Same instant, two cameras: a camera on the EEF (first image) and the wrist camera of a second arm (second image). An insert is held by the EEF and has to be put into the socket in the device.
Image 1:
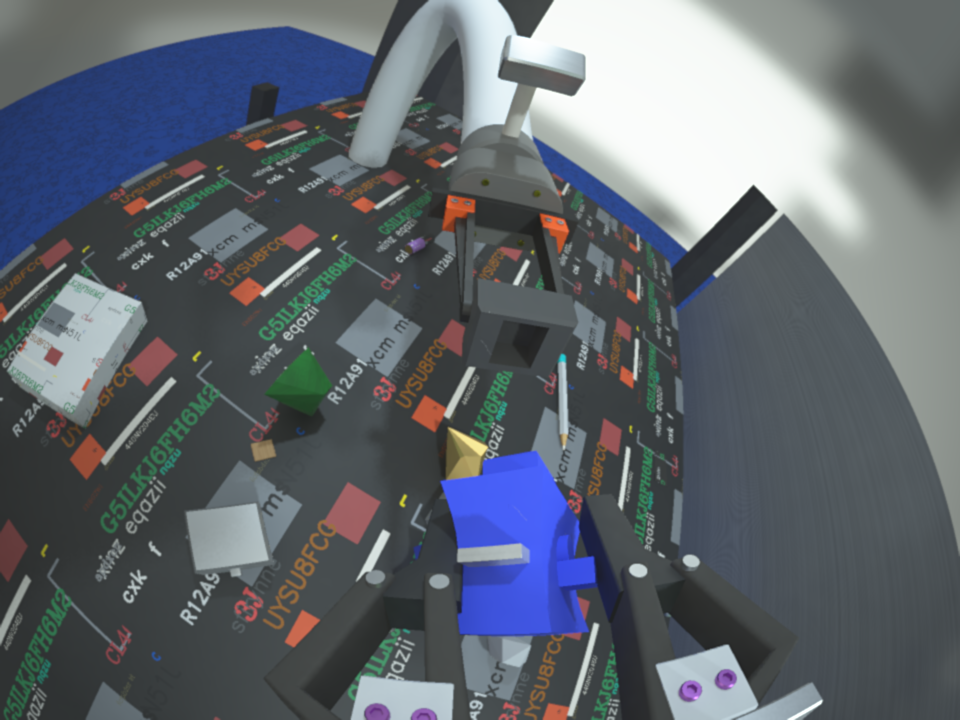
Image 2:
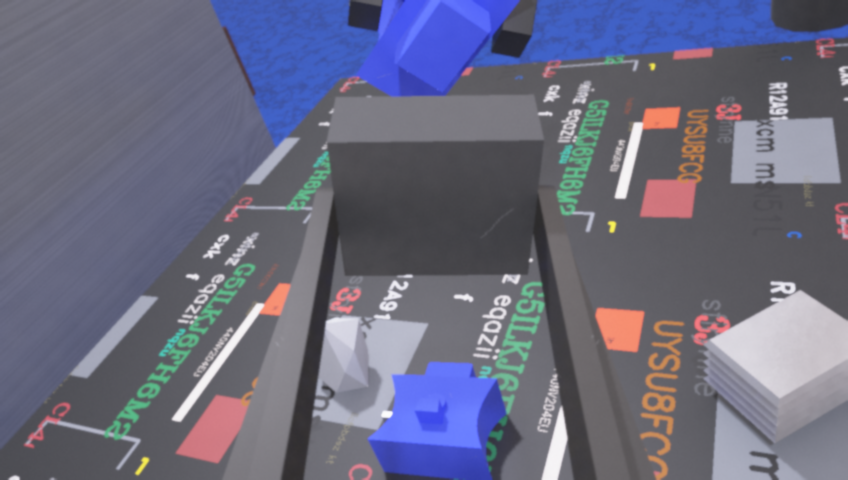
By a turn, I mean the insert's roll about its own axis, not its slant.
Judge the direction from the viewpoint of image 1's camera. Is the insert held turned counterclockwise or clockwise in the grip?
counterclockwise
